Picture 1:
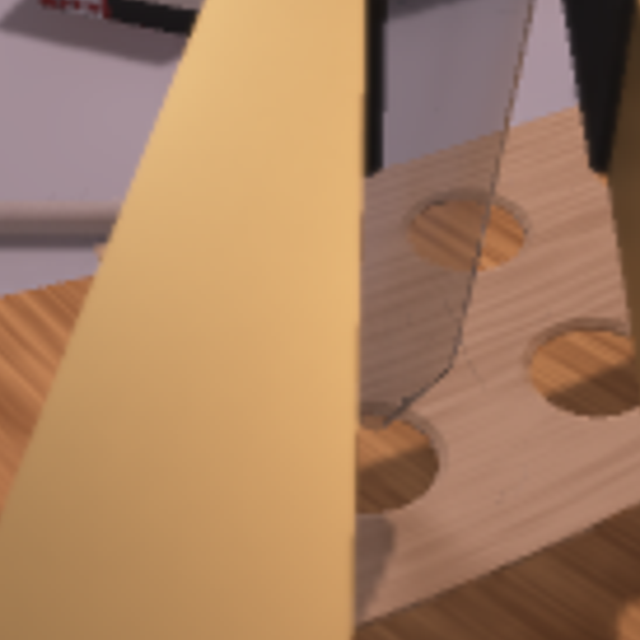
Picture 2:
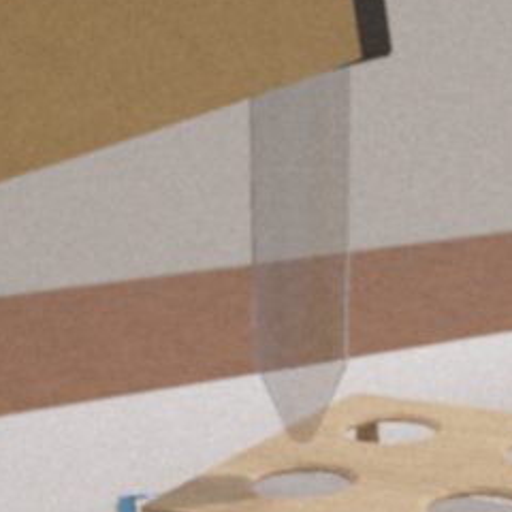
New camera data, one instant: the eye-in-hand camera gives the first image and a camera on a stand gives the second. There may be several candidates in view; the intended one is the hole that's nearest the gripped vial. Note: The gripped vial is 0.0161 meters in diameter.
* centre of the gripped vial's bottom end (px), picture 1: [373, 419]
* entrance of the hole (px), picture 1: [367, 457]
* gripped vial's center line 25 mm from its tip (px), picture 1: [401, 281]
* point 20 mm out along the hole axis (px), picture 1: [370, 355]
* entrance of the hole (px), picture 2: [301, 479]
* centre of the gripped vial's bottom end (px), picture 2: [301, 439]
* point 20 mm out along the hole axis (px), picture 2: [294, 371]
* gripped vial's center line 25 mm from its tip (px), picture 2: [300, 303]
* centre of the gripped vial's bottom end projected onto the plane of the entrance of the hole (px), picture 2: [304, 480]
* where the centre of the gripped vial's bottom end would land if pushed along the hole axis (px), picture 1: [372, 457]
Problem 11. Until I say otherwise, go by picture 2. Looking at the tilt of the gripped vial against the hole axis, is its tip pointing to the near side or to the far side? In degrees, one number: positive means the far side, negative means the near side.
5
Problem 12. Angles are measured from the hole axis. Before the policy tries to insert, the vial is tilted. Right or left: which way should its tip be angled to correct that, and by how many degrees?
Right, 3 degrees
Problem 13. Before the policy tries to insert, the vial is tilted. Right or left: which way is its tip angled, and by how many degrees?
Left, 3 degrees
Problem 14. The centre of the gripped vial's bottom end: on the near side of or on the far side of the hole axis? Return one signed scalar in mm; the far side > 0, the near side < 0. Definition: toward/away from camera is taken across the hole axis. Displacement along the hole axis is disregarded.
-0.5
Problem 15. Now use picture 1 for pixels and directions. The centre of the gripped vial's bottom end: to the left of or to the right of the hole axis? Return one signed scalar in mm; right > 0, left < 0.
0.6
